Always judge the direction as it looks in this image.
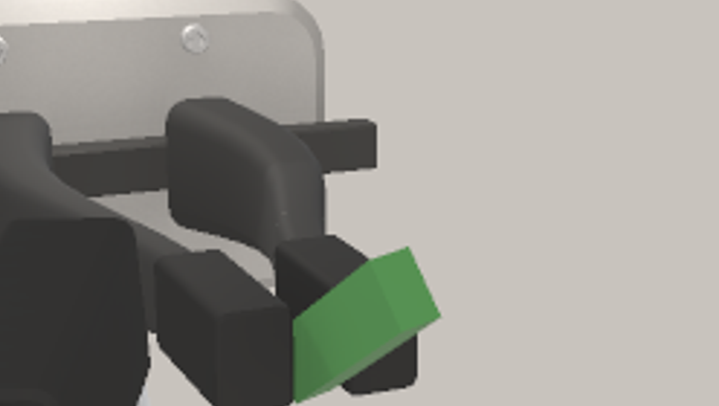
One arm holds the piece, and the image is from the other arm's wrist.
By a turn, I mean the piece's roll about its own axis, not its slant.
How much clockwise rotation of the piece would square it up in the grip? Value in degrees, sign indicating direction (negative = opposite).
+12

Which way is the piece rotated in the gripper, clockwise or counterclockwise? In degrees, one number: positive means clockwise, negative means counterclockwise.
-12
